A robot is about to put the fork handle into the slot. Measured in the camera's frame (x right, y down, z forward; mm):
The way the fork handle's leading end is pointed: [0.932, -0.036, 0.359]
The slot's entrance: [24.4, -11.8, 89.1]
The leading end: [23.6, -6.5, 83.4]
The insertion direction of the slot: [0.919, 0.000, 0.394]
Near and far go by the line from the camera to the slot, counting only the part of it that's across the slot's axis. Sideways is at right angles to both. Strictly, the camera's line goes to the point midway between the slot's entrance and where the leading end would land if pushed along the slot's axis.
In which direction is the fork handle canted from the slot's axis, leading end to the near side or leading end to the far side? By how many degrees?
Near side, 1.9°
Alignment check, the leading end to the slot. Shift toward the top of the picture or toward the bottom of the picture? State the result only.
Up
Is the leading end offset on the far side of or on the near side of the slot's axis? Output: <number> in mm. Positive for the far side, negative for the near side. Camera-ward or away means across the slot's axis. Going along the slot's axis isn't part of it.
-6
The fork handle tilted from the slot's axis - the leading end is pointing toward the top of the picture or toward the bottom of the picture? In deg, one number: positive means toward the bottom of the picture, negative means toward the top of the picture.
-2.3
